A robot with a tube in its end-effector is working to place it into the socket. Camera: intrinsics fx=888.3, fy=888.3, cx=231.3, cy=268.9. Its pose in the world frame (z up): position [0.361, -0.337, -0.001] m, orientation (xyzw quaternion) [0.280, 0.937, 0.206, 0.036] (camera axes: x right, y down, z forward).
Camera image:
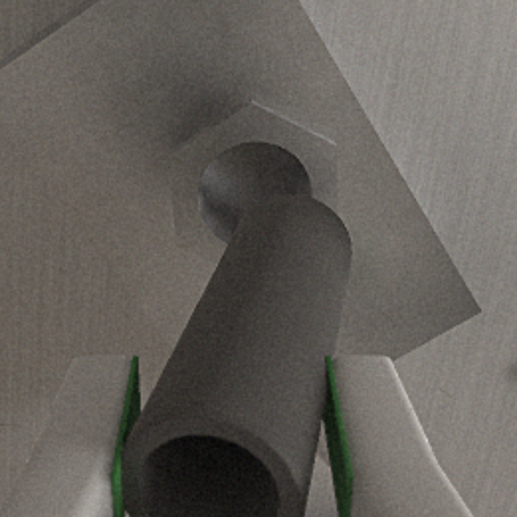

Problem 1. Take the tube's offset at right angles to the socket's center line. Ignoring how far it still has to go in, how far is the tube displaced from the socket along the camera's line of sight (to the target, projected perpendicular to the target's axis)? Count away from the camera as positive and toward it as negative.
+8.0 mm
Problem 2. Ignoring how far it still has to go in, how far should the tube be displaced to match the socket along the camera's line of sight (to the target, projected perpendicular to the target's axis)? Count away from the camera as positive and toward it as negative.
-8.0 mm
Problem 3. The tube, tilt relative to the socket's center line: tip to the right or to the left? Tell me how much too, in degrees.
right, 14°
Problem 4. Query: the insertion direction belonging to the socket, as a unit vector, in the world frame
[0.00, 0.00, -1.00]
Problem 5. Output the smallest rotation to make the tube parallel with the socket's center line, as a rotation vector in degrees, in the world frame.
[-7, -12, 0]
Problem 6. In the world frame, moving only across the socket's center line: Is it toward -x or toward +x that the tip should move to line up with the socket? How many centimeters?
+x, 0.20 cm
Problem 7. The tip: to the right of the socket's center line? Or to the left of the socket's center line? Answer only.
right
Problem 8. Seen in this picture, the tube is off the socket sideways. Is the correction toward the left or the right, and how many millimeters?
Toward the left, 4.8 mm
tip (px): (292, 250)
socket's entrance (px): (255, 197)
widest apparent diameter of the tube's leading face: 119 px
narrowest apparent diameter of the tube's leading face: 108 px
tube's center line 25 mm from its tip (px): (273, 304)
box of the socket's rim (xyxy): [198, 141, 311, 249]
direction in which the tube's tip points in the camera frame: [0.19, -0.41, 0.89]
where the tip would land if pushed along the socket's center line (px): (285, 225)
